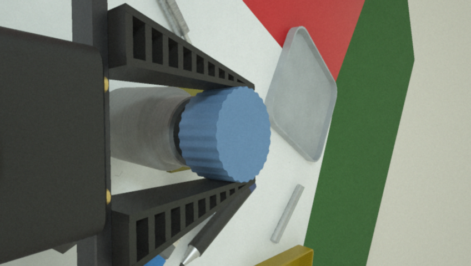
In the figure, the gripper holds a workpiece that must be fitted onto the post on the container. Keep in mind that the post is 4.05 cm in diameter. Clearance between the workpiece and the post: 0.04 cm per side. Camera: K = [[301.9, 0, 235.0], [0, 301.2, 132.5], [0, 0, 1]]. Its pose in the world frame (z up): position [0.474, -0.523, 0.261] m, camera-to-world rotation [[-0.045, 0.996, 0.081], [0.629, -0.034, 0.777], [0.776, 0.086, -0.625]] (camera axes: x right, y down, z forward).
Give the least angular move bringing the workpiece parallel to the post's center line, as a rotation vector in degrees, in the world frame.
[2, 5, 0]
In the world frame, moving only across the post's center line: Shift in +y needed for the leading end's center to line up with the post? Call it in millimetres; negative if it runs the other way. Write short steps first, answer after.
Move down in the image ≈ -0.1 mm, along [0.99, -0.12, 0.00]
Move away from the camera ≈ 0.2 mm, along [0.12, 0.99, 0.00]
y: -0.1 × -0.12 + 0.2 × 0.99 = 0.2 mm
=> 0.2
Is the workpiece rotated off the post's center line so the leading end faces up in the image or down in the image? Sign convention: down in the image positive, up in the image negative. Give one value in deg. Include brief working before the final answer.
Leading end at (211, 134)
20 mm back along its center line: (241, 134)
If it were straight, that would be at (240, 137)
The difference has a component of 3.4 px up in the image
At about 2.01 px/mm, that's 3.4 / 2.01 = 1.7 mm
Its back end leans asin(1.7 / 20) = 5° that way, so its leading end points down in the image
=> 5
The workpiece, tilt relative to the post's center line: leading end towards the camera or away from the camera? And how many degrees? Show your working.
If it were straight, the workpiece would be seen about 47° from end-on
It's seen about 49° from end-on
Its back end leans 49 - 47 = 2° away from the camera, so its leading end points towards the camera
=> 2 degrees towards
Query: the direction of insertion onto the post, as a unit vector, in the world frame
[0.00, 0.00, -1.00]
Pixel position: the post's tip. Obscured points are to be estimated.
(196, 132)
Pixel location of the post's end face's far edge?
(219, 134)
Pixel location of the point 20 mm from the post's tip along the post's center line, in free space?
(223, 135)
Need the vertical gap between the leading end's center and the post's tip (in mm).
11.5
